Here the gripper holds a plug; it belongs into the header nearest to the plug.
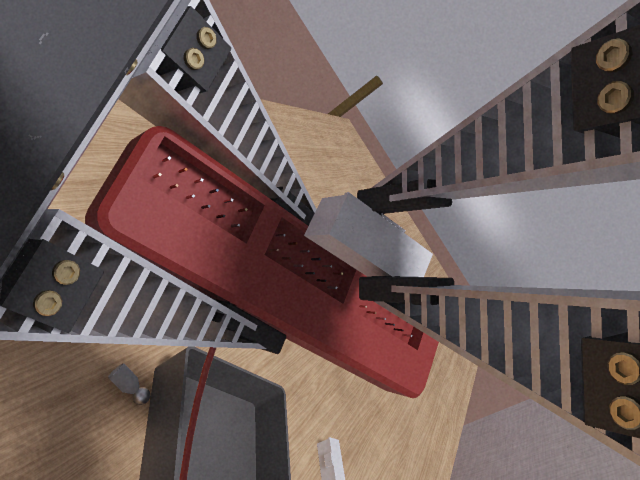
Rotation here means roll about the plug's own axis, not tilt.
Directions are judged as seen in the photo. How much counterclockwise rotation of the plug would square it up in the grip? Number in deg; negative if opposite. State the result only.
29
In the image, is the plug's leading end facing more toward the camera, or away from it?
away
